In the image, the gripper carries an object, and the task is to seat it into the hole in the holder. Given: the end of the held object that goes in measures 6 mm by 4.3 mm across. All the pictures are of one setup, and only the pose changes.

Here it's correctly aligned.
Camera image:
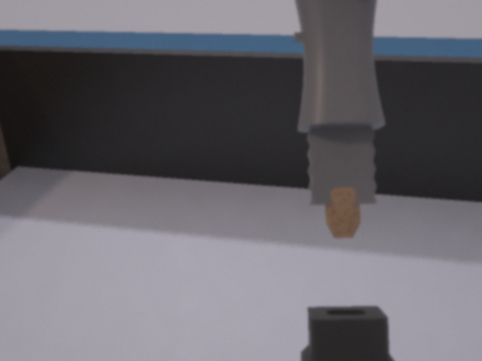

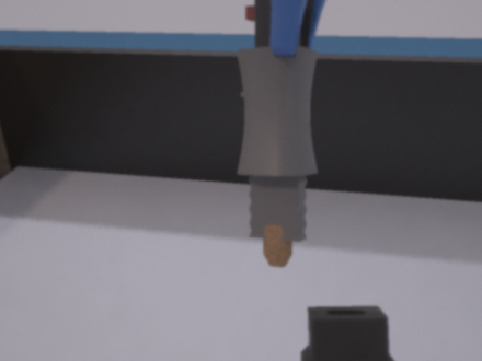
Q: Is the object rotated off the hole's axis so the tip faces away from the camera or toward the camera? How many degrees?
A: Away, 6°

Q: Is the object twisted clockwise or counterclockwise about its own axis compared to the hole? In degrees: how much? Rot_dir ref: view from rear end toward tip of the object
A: Clockwise, 25°

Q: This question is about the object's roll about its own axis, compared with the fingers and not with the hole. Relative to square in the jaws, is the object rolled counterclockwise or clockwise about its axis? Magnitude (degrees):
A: Clockwise, 16°

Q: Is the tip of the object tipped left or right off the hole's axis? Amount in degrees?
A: Left, 2°

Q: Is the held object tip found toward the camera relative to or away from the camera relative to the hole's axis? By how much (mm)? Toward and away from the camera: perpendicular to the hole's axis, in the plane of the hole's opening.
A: Away, 20 mm
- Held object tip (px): [277, 265]
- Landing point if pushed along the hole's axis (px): [278, 294]

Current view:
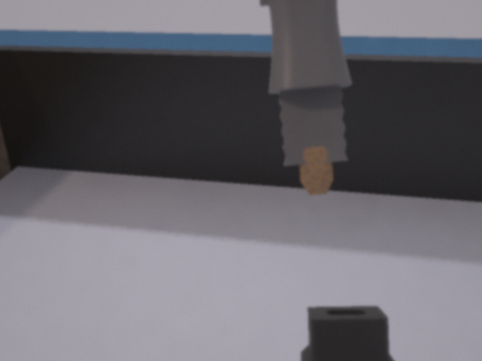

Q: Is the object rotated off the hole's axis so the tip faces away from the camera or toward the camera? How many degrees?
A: Away, 7°

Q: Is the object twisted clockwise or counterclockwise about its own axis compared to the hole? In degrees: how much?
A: 0°

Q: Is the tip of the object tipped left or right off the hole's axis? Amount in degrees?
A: Right, 3°

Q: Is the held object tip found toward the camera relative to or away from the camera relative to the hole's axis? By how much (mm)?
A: Away, 5 mm
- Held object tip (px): [317, 193]
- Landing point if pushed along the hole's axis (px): [321, 307]

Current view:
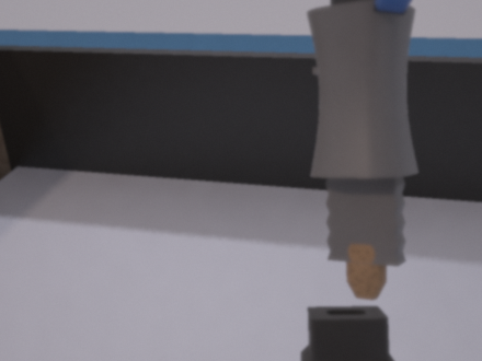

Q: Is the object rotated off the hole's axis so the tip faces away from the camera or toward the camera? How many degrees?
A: Away, 6°

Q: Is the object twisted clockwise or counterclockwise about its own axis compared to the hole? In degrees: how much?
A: Clockwise, 29°

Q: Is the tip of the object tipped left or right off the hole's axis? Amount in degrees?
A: Left, 1°

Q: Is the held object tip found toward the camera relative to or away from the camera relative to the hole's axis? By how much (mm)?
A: Toward, 10 mm
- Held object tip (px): [366, 297]
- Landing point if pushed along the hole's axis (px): [367, 325]

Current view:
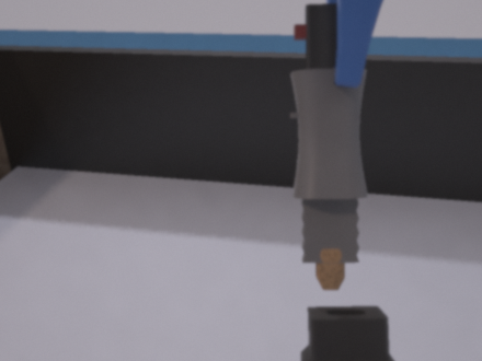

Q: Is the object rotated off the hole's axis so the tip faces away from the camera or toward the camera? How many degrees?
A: Away, 5°

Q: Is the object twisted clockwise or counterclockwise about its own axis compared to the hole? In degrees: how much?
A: 0°

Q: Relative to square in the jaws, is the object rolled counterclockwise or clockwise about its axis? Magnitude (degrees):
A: 0°

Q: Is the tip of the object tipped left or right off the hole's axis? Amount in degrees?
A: Left, 1°

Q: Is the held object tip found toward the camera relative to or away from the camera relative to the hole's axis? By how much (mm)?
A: Away, 19 mm
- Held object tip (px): [330, 289]
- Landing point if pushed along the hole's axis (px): [330, 294]

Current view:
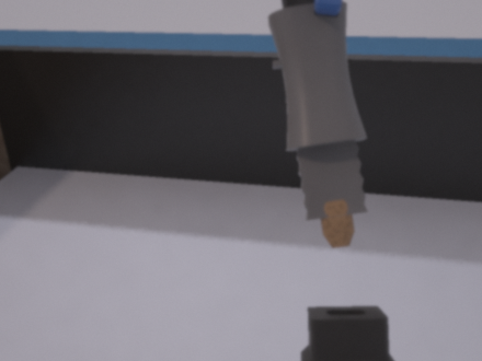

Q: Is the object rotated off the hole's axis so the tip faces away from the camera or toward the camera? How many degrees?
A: Away, 2°

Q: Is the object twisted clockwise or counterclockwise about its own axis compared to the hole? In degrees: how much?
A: 0°

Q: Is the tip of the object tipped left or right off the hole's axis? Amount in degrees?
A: Right, 6°

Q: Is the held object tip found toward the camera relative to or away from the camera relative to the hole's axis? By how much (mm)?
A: Away, 8 mm
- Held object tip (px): [340, 246]
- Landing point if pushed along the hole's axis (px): [342, 304]

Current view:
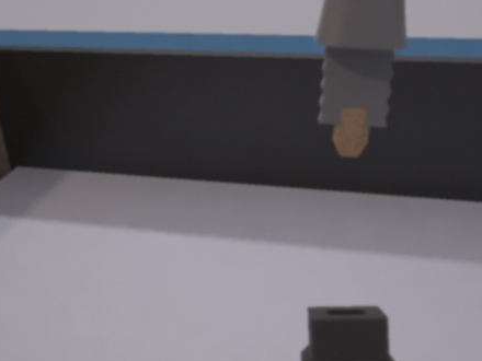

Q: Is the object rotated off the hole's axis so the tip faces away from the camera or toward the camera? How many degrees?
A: Away, 20°

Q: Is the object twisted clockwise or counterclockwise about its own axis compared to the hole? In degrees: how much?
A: Clockwise, 1°

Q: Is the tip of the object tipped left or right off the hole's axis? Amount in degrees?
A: Left, 7°
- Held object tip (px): [348, 154]
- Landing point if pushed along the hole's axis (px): [353, 312]

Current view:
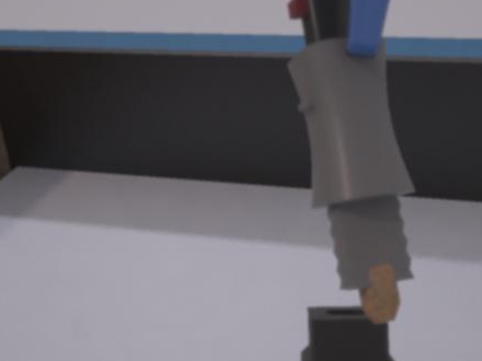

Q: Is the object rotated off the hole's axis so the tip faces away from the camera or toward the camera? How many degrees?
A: Toward, 4°

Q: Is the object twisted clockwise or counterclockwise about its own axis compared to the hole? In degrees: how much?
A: Counterclockwise, 21°

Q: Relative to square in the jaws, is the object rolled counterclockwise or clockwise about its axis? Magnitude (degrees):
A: Counterclockwise, 21°

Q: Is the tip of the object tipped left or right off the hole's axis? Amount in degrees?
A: Right, 8°

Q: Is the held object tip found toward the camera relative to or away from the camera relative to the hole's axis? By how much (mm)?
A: Toward, 9 mm
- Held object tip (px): [384, 321]
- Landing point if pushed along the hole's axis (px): [384, 323]
